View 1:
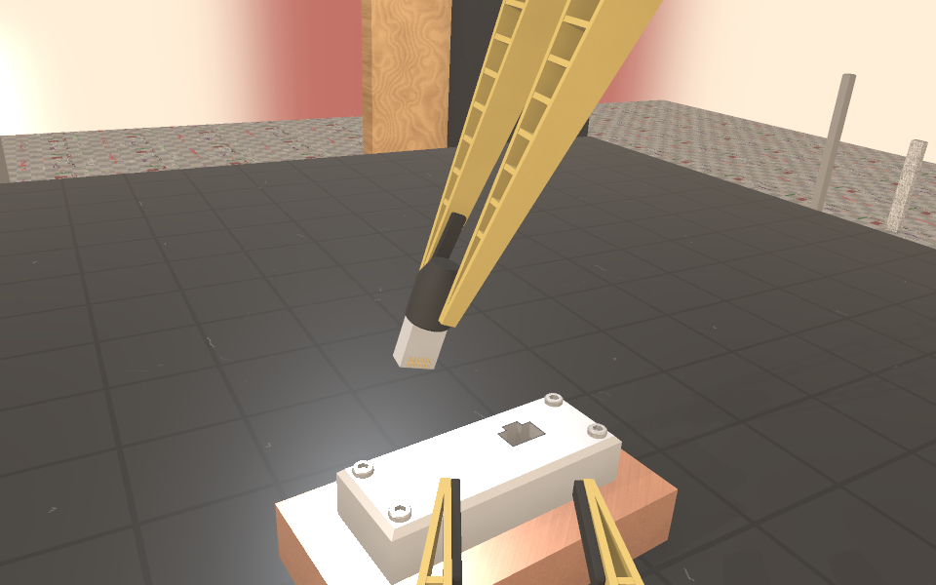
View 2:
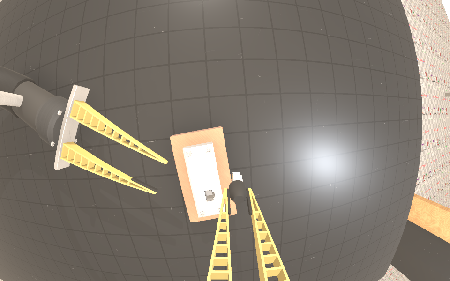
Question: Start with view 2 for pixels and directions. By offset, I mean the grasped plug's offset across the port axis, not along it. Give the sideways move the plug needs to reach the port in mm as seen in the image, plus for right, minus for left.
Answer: -30.7 mm
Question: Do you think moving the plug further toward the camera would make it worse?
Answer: Yes
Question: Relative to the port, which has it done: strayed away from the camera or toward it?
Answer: toward
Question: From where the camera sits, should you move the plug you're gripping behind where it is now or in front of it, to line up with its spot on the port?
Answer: Behind
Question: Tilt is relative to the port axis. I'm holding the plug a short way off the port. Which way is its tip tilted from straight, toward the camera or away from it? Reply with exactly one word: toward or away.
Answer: toward
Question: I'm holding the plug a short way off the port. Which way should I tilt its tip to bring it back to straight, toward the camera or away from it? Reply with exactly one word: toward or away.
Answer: away
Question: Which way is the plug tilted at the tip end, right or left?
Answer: Right
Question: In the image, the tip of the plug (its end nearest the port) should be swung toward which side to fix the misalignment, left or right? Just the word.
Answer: left
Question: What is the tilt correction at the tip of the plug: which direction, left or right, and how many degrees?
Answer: Left, 7°
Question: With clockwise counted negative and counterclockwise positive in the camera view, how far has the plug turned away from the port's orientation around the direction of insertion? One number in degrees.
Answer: -11°
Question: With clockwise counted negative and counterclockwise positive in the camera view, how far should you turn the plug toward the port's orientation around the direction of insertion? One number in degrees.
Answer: +11°
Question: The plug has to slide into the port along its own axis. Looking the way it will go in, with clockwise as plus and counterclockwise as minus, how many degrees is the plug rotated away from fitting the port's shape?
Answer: +11°
